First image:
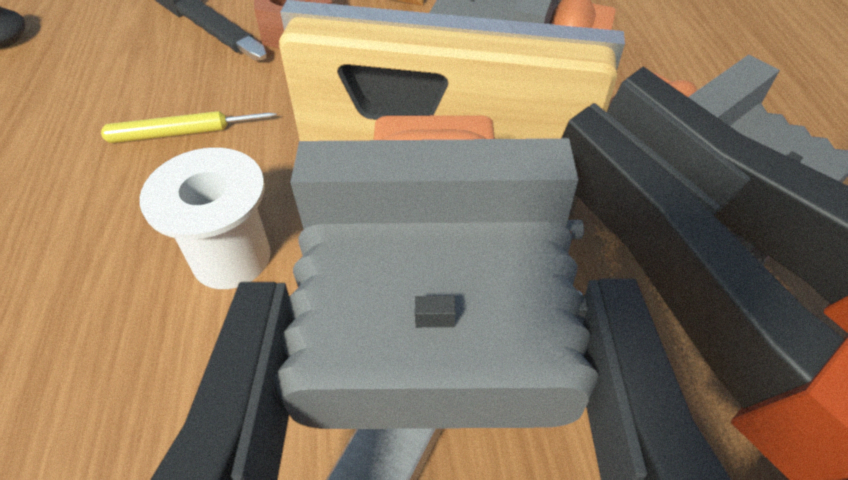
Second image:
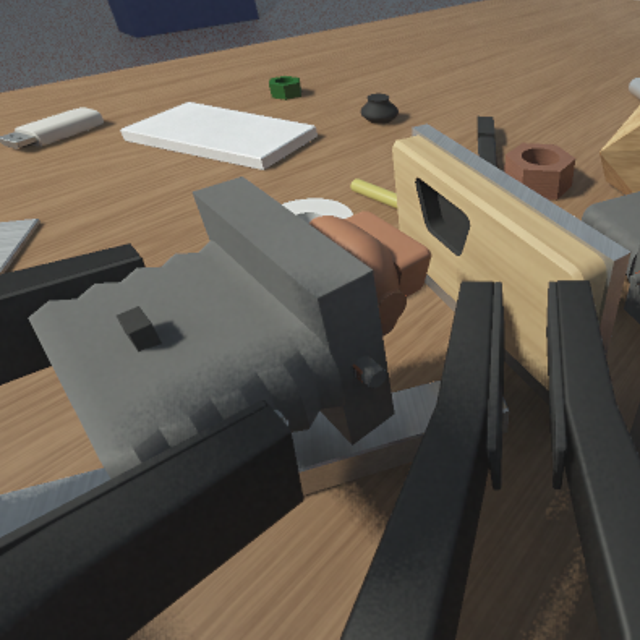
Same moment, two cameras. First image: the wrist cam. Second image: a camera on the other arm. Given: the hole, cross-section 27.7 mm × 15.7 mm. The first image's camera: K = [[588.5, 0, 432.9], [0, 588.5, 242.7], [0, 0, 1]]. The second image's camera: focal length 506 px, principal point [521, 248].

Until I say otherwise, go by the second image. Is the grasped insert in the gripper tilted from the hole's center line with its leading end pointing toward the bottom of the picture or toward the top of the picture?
Up
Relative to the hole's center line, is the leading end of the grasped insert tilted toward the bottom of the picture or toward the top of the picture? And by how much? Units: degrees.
5° up
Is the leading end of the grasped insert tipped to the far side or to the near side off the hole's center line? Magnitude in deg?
7° to the far side
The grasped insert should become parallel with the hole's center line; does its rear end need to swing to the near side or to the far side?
Far side
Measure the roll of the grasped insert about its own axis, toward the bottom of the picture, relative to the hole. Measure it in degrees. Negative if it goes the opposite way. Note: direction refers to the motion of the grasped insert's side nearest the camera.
-1
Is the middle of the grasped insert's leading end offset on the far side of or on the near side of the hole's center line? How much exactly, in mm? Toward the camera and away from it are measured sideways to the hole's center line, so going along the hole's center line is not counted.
14.6 mm to the near side
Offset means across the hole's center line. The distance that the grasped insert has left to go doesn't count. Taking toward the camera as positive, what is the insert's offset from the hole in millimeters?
14.6 mm
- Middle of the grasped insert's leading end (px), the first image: [434, 139]
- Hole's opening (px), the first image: [393, 96]
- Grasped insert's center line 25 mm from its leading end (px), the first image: [434, 218]
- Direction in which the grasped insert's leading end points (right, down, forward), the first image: [0.00, -0.78, 0.62]
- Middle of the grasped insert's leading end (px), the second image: [399, 252]
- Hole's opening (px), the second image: [441, 219]
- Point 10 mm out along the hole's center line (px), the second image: [412, 230]
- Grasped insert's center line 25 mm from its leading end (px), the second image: [309, 297]
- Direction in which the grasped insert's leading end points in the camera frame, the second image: [0.66, -0.40, 0.63]
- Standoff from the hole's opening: 21.5 mm
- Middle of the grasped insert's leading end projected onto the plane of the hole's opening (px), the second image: [469, 226]
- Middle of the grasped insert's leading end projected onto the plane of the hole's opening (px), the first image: [446, 84]
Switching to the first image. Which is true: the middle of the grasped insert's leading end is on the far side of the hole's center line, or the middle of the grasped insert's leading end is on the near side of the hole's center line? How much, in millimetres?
8.4 mm to the near side
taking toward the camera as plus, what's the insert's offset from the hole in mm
+8.4 mm
